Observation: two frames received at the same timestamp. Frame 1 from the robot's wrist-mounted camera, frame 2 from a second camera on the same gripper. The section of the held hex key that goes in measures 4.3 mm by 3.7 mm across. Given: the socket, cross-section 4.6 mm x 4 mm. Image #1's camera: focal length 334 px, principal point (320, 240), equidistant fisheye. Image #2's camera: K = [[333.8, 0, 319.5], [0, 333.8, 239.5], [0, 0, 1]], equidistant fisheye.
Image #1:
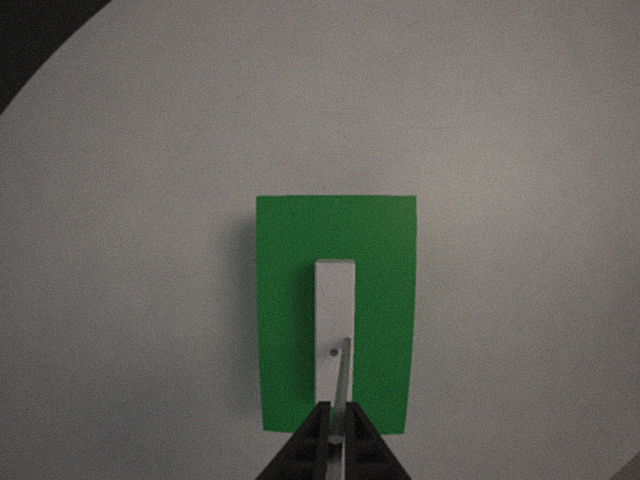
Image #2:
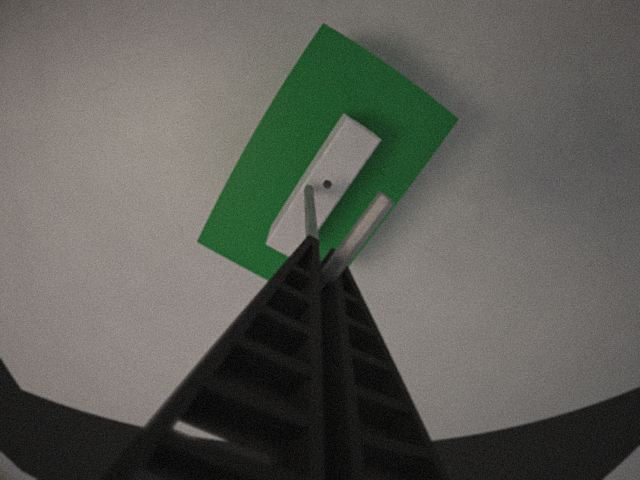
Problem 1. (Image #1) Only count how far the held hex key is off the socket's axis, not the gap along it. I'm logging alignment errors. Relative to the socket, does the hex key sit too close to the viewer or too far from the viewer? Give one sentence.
It sits too close to the viewer.

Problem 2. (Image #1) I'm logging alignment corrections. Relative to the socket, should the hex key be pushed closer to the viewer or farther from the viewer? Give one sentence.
It should be pushed farther from the viewer.

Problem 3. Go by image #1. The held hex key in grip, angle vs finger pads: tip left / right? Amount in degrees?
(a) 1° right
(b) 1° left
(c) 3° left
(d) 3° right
d

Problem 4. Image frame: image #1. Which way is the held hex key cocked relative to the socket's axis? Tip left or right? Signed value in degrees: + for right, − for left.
3

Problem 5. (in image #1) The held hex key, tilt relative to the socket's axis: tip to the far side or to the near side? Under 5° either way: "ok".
ok

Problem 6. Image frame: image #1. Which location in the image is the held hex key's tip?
(347, 340)

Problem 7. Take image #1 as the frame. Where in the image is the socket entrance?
(333, 352)

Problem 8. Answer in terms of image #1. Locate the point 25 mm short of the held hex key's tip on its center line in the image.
(345, 360)

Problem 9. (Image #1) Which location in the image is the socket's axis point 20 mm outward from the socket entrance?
(332, 368)

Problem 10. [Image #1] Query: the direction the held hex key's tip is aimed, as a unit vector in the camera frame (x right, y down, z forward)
[0.11, -0.04, 0.99]

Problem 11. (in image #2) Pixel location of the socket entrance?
(327, 184)

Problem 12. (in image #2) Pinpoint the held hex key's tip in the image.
(308, 188)

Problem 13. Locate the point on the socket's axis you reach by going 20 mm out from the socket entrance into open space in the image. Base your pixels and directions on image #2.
(328, 197)

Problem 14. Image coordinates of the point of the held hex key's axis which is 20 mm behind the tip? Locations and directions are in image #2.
(309, 203)

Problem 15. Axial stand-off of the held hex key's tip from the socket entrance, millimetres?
0 mm

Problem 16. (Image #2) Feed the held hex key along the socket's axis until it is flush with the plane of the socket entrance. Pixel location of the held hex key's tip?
(308, 188)

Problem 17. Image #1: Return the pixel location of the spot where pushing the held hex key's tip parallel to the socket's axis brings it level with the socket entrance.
(347, 340)

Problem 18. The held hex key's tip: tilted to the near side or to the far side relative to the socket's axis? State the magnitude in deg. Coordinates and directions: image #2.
0°

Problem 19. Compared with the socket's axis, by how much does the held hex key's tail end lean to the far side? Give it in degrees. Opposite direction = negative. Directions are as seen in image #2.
0
